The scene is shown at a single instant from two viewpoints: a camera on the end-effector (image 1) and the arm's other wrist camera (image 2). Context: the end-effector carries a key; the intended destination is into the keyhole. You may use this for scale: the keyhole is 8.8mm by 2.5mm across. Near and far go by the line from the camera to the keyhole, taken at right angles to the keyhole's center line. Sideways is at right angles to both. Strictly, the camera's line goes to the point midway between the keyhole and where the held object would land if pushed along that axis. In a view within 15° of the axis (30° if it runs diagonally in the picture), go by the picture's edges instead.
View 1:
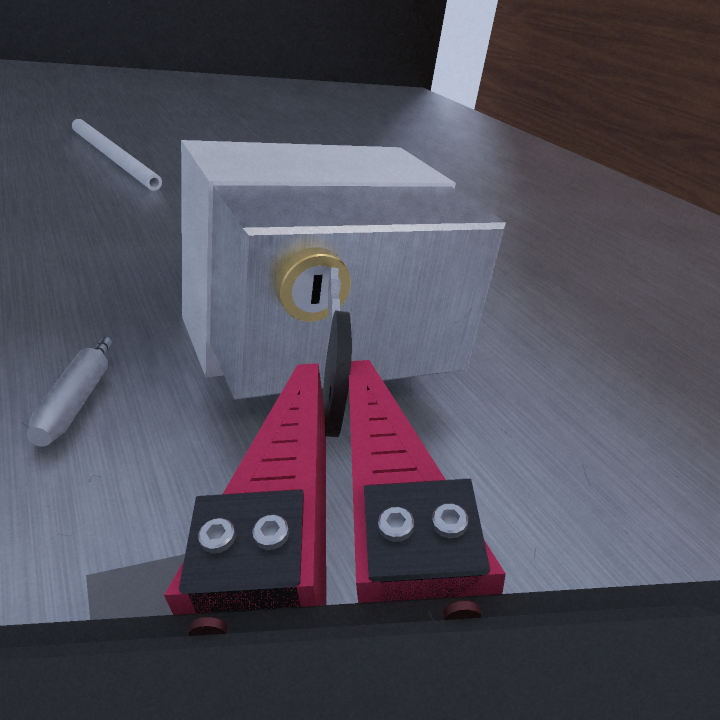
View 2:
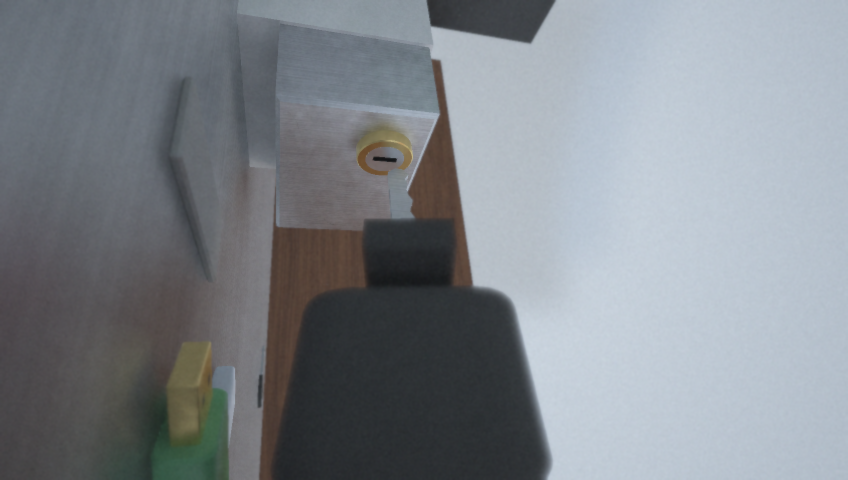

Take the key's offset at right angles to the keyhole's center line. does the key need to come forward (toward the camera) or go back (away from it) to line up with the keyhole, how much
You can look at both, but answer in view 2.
forward, 5 mm
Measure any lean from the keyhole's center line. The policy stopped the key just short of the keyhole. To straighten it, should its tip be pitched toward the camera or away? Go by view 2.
Its tip should be pitched toward the camera.
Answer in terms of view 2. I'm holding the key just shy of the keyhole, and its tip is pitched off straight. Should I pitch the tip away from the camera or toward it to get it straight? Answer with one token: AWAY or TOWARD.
TOWARD
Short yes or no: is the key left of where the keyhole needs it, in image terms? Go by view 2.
No
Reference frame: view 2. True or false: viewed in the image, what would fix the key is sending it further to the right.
False
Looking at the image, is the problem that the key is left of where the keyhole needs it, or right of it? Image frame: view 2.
It's right of it.
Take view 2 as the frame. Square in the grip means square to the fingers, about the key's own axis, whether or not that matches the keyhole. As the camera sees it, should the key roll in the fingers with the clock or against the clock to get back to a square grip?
against the clock
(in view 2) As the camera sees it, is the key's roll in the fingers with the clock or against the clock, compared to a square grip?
with the clock
